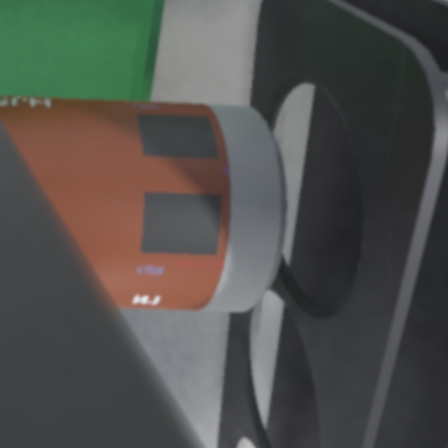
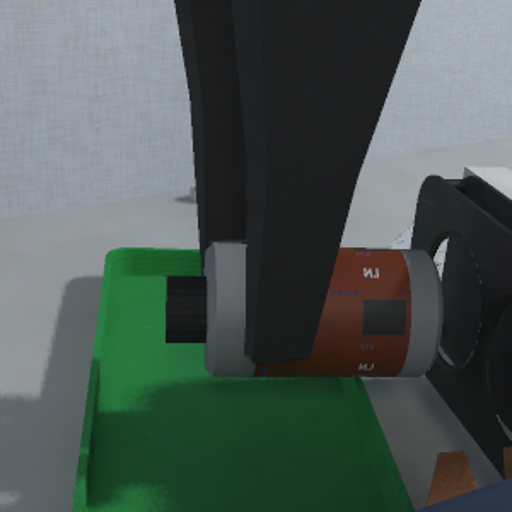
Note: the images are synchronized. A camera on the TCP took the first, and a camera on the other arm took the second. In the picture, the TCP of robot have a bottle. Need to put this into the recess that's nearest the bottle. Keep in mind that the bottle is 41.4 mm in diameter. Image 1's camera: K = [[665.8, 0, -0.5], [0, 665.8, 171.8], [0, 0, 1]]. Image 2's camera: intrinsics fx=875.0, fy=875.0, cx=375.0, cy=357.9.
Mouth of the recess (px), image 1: (302, 195)
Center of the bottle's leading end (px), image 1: (246, 208)
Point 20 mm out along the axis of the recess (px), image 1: (199, 202)
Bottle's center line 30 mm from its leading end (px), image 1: (99, 202)
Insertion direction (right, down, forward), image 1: [1.00, -0.07, -0.04]
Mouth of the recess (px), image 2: (448, 301)
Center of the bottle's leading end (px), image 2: (425, 313)
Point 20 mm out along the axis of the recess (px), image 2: (393, 303)
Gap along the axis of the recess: 9.6 mm
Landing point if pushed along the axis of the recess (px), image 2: (452, 312)
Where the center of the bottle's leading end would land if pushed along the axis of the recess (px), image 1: (294, 204)
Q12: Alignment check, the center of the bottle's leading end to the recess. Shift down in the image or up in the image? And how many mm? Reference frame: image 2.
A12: Up, 3.7 mm
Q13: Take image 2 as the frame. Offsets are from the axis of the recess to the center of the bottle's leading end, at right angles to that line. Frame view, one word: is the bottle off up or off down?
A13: down
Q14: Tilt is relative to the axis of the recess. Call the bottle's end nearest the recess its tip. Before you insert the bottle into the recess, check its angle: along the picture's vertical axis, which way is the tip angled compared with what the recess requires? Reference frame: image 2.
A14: Down
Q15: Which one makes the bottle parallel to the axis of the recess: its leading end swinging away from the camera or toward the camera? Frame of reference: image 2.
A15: Away
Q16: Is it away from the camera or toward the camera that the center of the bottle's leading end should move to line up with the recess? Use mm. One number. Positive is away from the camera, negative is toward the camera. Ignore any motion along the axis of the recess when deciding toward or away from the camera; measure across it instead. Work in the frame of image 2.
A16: 2.2
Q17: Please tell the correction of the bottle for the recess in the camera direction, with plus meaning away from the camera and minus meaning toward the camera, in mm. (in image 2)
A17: +2.2 mm
